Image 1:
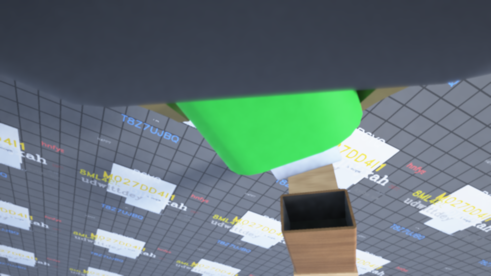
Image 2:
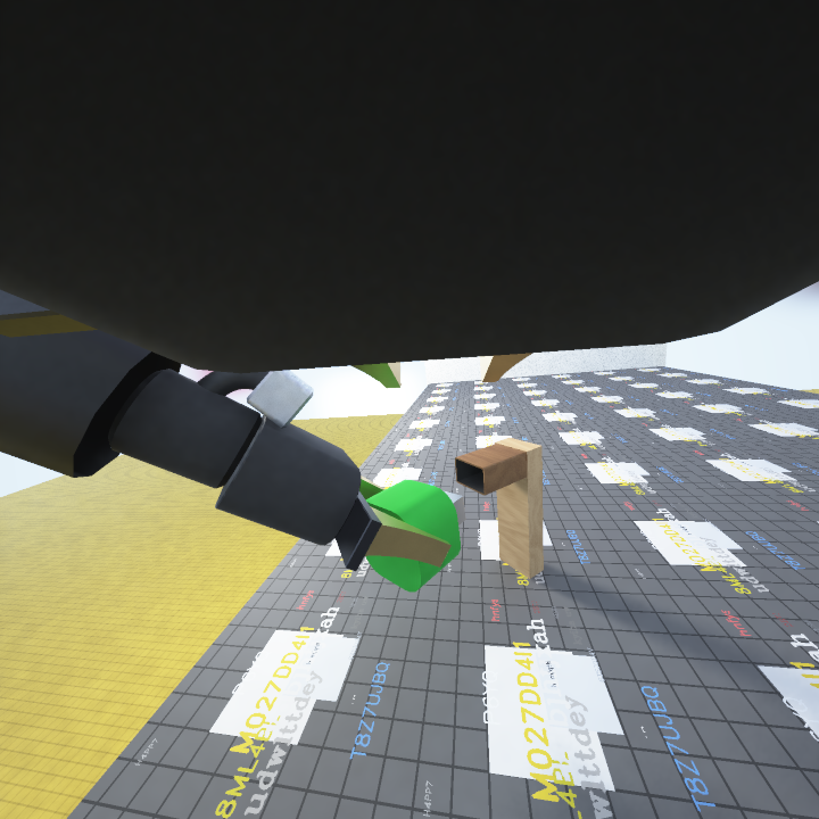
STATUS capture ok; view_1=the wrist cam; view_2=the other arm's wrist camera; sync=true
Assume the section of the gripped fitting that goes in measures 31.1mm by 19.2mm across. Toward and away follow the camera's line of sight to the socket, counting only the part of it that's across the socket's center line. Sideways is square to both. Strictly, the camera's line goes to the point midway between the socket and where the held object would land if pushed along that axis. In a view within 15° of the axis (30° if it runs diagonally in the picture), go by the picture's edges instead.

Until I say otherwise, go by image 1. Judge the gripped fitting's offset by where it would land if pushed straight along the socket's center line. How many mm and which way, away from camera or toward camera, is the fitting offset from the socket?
15.3 mm away from the camera.

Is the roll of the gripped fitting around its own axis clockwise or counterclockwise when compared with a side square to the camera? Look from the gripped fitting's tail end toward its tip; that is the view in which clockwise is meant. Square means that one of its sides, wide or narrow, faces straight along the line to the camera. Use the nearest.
Clockwise

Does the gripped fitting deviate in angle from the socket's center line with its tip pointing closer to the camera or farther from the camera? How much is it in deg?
1° closer

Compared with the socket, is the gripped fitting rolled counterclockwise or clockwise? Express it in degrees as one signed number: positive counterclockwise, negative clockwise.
2

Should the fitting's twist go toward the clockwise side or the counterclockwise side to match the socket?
clockwise

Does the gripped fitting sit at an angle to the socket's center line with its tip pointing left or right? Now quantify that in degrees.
14° right

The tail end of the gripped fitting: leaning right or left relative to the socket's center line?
Left
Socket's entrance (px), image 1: [315, 210]
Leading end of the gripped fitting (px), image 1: [306, 157]
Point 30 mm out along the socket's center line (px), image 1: [308, 170]
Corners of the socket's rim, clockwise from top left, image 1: [282, 196], [344, 190], [353, 226], [283, 230]
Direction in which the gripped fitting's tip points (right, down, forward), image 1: [0.48, 0.68, 0.55]
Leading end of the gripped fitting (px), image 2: [448, 502]
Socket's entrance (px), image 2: [469, 475]
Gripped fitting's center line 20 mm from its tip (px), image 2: [432, 514]
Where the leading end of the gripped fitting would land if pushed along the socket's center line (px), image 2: [470, 493]
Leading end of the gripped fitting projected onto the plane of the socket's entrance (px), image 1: [311, 185]
